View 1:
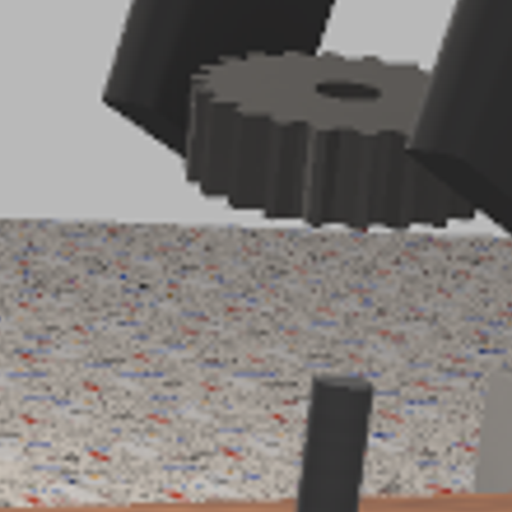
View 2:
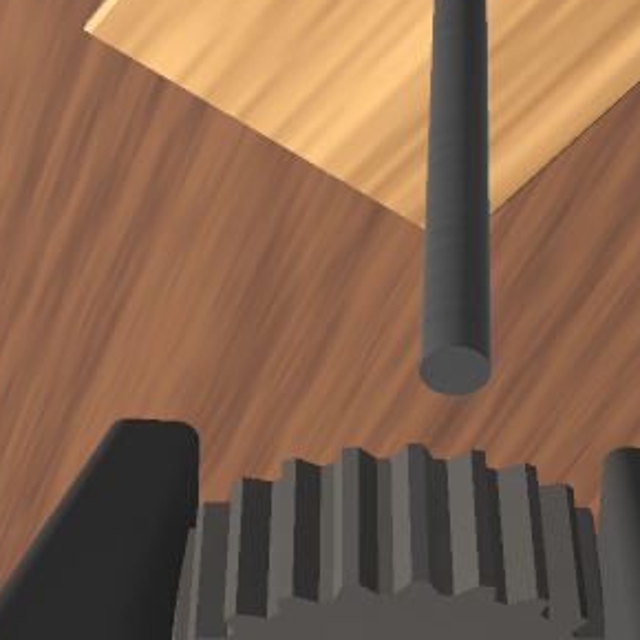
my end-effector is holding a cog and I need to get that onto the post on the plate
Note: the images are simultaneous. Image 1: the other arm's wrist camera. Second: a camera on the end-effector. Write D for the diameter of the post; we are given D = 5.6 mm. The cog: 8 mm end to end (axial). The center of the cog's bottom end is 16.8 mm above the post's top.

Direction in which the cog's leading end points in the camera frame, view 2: [-0.06, -0.69, 0.72]
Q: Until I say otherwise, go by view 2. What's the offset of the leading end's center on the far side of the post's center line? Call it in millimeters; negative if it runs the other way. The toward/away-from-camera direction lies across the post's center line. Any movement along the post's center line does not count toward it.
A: -1.7
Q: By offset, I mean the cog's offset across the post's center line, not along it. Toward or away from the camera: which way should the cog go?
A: Away from the camera
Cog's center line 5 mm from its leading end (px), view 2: (391, 624)
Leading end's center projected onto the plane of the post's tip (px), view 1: (315, 369)
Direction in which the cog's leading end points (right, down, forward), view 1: [-0.10, 0.96, 0.27]
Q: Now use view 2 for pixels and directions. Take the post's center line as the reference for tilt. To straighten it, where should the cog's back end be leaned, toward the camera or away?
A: It should be leaned toward the camera.
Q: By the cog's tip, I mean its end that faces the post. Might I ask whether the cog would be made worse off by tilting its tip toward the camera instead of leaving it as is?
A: Yes
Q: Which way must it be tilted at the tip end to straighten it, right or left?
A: right
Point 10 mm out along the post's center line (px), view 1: (358, 269)
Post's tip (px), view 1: (343, 381)
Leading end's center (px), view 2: (390, 549)
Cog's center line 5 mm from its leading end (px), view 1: (345, 129)
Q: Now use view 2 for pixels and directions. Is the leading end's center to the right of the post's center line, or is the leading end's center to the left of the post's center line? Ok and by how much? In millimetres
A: Left, 4.2 mm
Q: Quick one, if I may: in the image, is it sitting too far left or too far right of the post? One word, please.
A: left
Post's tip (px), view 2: (455, 371)
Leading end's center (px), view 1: (339, 183)
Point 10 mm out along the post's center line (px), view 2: (453, 480)
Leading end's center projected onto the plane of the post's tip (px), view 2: (400, 355)
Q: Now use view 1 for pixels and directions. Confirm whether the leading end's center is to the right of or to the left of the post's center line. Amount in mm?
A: Left, 2.6 mm
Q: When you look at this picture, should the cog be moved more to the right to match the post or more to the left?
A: right
